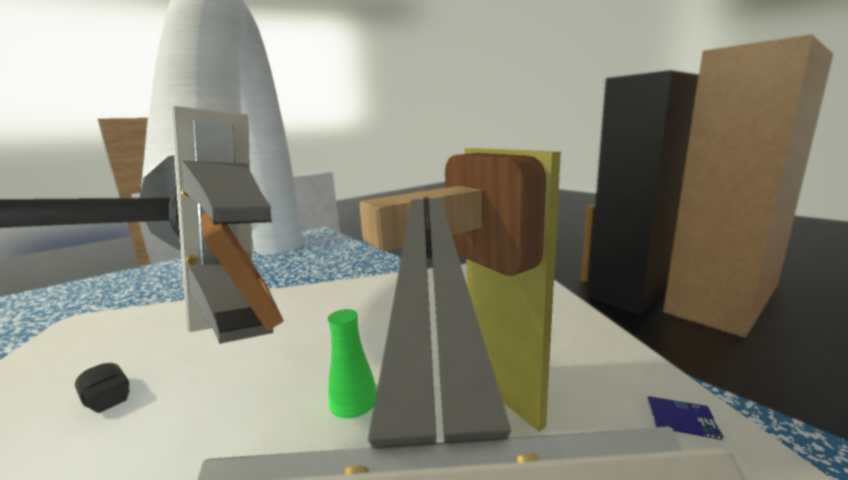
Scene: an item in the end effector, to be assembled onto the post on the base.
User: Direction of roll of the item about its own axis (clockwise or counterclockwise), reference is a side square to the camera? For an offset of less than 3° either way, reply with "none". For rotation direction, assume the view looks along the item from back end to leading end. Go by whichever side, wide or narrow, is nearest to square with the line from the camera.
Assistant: Clockwise

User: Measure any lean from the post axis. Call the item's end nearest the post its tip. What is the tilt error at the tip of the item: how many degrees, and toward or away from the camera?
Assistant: 8° toward the camera

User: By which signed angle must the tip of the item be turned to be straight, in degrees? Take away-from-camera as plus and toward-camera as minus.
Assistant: +8°

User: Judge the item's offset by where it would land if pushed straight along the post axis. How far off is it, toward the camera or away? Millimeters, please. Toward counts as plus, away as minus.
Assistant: +6.9 mm

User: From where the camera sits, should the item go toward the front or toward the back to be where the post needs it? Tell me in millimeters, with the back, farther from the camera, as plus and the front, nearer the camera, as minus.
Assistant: +6.9 mm

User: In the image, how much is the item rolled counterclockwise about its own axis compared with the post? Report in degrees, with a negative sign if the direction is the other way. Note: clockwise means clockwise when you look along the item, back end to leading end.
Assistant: 0

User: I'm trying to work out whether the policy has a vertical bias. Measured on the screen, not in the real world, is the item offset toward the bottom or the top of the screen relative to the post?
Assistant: Bottom

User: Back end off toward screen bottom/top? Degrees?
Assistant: Toward screen bottom, 18°

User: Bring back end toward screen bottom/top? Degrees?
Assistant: Toward screen top, 18°
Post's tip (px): (368, 226)
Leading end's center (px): (248, 261)
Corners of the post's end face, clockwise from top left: (359, 204), (375, 210), (379, 248), (363, 239)
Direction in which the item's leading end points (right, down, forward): [0.79, -0.49, 0.38]
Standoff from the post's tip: 49.6 mm
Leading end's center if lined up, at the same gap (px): (244, 250)
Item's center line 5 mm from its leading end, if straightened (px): (233, 265)
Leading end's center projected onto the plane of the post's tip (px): (377, 234)
